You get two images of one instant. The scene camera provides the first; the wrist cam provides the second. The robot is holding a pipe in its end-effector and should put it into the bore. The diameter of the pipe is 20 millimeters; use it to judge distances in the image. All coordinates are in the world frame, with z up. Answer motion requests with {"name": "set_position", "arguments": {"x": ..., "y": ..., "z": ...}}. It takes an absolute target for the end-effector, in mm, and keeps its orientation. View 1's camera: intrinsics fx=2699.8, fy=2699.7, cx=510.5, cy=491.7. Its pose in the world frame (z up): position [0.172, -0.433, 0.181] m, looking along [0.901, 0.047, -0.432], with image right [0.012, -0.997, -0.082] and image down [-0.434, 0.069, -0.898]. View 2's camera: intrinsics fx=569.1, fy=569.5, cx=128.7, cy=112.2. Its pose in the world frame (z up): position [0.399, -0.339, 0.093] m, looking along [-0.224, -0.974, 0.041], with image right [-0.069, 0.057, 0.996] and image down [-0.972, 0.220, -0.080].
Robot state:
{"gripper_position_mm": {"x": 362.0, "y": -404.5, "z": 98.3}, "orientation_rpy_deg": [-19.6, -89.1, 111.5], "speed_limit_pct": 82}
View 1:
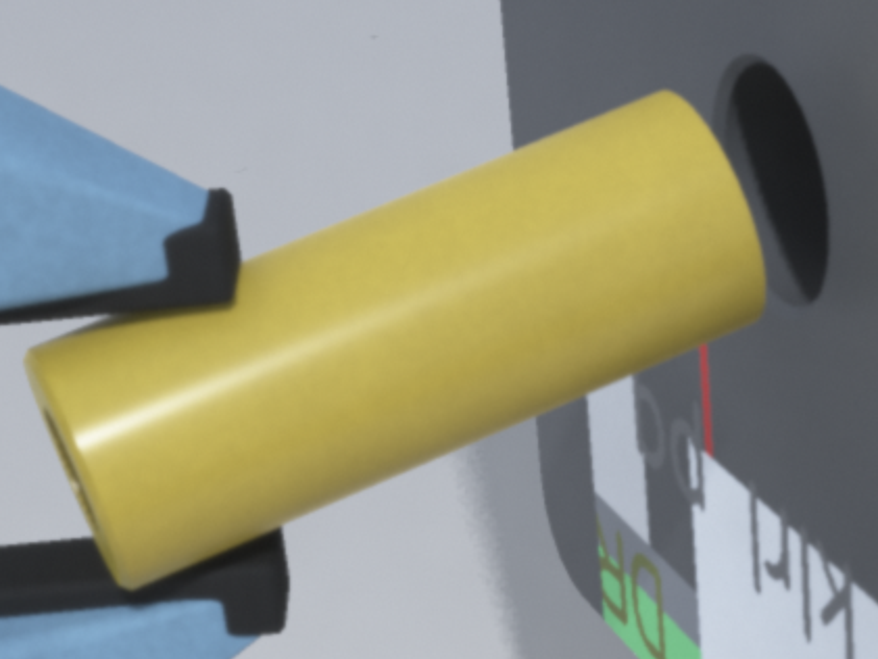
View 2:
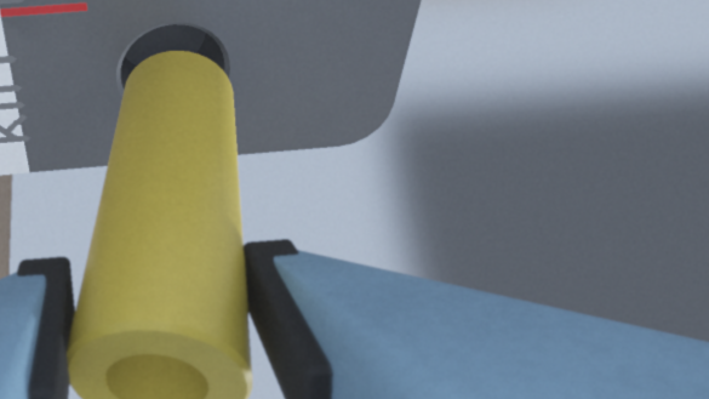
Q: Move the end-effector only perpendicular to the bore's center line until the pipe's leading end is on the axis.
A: {"name": "set_position", "arguments": {"x": 363.4, "y": -404.0, "z": 98.3}}
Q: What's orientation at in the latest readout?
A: [-19.6, -89.1, 111.5]
